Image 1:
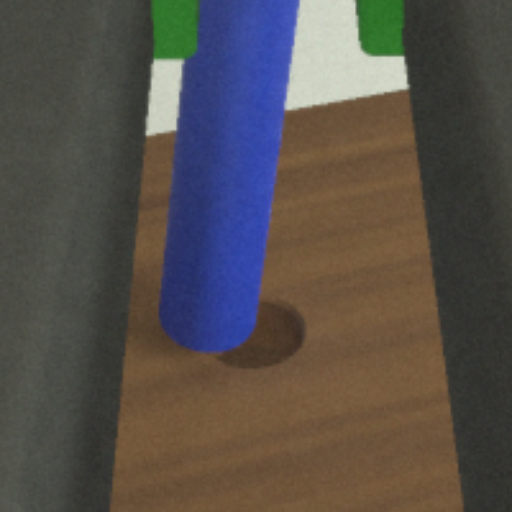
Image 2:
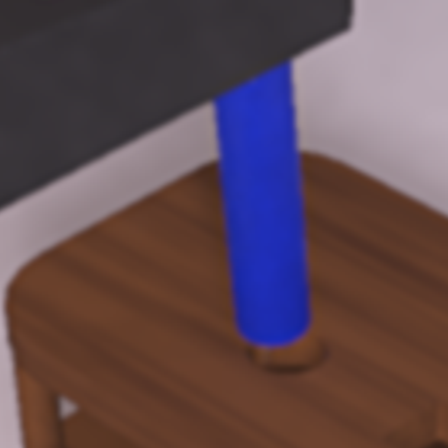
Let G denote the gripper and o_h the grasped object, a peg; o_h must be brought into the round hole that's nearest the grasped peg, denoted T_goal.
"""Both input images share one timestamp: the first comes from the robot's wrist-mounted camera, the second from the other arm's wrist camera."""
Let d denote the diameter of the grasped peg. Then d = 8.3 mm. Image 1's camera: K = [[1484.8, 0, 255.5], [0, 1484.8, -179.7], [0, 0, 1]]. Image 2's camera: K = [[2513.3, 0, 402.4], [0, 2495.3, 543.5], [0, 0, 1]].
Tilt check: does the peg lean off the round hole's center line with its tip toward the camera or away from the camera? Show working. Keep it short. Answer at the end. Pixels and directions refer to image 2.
Tip at [273, 325]
30 mm back along its center line: [255, 117]
If it were straight, that would be at [267, 89]
The difference has a component of 24.4 px toward the camera
At about 5.13 px/mm, that's 24.4 / 5.13 = 4.8 mm
Its tail end leans asin(4.8 / 30) = 9° that way, so its tip points away from the camera
Final answer: away
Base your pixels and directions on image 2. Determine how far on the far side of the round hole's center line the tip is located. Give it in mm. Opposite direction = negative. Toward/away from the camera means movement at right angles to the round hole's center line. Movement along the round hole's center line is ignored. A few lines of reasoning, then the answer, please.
Image 2: tip at [273, 325], round hole at [288, 349]
Image 1: tip at [206, 322], round hole at [252, 330]
Let g be the gap along the axis, d the offset away from image 2's camera, and s the offset to the right in image 2
s ≈ -1.5 mm
In image 2 it looks 2.7 mm out along the axis: 0.8 g + 0.6 d = 2.7
In image 1 it looks -3.9 mm across the axis (right is positive): -0.87 d + 0.49 s = -3.9
Solving: g = 0.6 mm, d = 3.6 mm
Final answer: 3.6
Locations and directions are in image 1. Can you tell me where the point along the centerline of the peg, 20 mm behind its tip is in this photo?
[227, 137]
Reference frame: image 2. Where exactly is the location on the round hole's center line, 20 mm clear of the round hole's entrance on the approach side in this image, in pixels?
[284, 196]
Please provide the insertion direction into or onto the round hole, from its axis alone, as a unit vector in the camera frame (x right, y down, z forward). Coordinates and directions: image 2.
[-0.01, 0.75, 0.66]
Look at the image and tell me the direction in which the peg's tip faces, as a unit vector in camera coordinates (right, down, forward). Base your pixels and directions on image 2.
[0.02, 0.64, 0.77]
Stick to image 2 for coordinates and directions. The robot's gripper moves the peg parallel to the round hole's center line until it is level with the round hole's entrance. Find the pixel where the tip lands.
[274, 330]
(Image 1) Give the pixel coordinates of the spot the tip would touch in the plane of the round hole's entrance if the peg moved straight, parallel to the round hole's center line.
[206, 328]
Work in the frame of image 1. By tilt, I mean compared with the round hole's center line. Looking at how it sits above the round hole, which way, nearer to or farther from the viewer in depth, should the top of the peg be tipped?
Away from the viewer
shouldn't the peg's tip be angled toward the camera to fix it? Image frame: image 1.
yes
